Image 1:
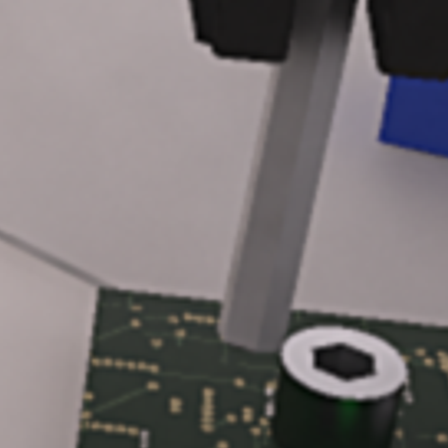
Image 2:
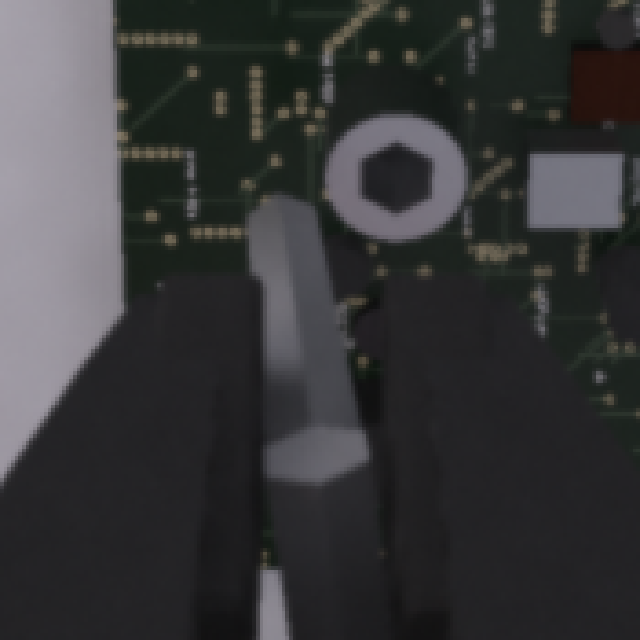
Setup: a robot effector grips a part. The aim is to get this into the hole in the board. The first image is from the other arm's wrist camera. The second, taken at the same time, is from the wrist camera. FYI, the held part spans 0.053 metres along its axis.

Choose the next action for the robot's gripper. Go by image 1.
Tilt the part's tail end 3° left and 15° towards the camera, pivoting on its leading end. Turn it 7° clockwise, as seen from its tail end. Shift the part 9.9 mm right and 4.5 mm away from the camera. Then push it straight in.
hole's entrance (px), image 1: [344, 361]
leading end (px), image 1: [248, 342]
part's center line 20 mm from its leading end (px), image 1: [288, 155]
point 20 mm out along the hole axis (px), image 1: [375, 194]
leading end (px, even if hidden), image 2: [282, 229]
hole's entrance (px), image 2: [396, 178]
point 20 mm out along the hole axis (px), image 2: [406, 316]
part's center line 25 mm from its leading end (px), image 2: [299, 344]
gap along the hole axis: 3.1 mm
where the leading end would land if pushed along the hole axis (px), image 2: [283, 210]
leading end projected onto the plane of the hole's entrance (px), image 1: [245, 367]
